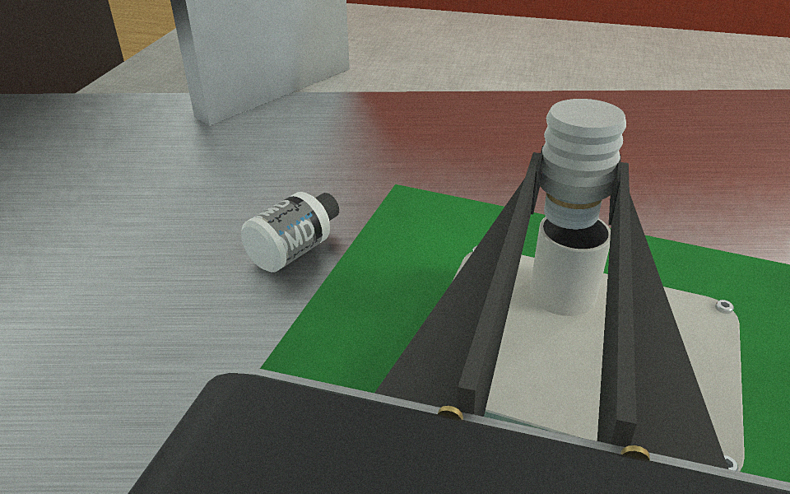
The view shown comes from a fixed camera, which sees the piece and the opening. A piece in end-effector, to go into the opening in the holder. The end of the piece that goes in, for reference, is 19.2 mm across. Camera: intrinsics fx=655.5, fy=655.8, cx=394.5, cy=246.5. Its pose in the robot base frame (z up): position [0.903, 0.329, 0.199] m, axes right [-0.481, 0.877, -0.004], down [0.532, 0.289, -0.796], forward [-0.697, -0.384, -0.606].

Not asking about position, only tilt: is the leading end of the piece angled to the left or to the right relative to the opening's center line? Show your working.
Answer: Leading end at [570, 215]
30 mm back along its center line: [582, 139]
If it were straight, that would be at [585, 141]
The difference has a component of 2.5 px to the left
At about 3.09 px/mm, that's 2.5 / 3.09 = 0.8 mm
Its top leans asin(0.8 / 30) = 2° that way, so its leading end points to the right
So: right
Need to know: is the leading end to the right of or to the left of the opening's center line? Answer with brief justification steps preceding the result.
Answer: Leading end at [570, 215], opening at [575, 229]
Gap along the axis ≈ 6.1 mm
Pushed straight in, it lands at [568, 229]
Its miss has a component of 7.5 px to the left
Scale that way ≈ 2.82 px/mm
Offset = 7.5 / 2.82 = 2.7 mm
So: left
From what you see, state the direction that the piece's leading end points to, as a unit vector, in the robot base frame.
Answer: [0.03, 0.03, -1.00]
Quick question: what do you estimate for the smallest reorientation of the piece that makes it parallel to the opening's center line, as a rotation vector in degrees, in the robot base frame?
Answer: [-2, 2, 0]
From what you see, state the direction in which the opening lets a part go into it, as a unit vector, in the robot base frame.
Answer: [0.00, 0.00, -1.00]
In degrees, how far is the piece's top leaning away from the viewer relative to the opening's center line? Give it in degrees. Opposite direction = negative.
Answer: 2
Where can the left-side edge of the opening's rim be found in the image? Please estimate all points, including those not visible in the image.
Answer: [546, 224]
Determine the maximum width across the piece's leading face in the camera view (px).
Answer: 52
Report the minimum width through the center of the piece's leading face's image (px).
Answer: 26
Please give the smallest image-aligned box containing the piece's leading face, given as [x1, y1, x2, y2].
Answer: [545, 202, 596, 229]
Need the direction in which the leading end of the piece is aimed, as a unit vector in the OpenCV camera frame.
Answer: [0.02, 0.82, 0.57]
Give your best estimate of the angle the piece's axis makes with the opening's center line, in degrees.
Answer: 3
